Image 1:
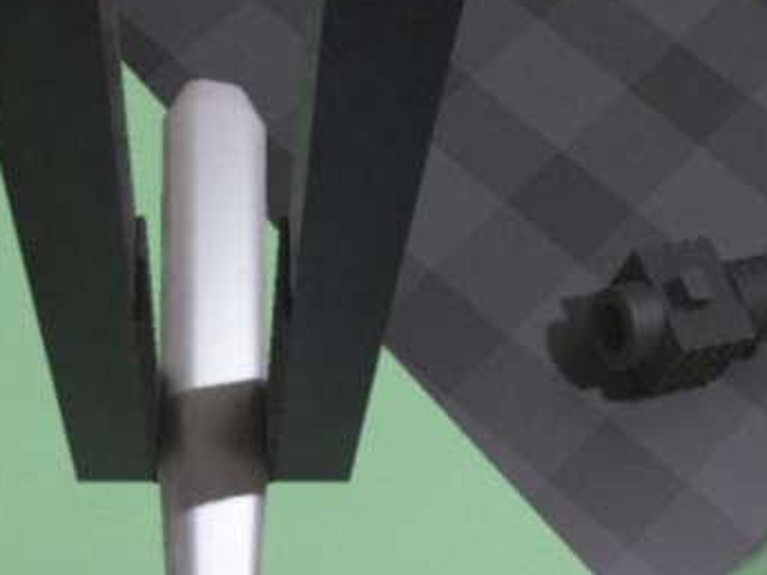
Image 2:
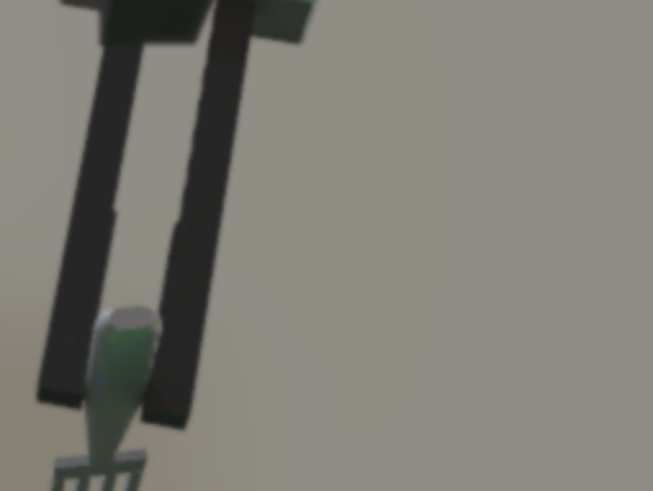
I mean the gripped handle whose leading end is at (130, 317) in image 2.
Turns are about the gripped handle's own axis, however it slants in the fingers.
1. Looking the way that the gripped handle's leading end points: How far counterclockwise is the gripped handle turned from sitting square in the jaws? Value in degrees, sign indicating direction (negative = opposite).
-18
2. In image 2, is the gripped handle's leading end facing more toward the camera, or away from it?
toward
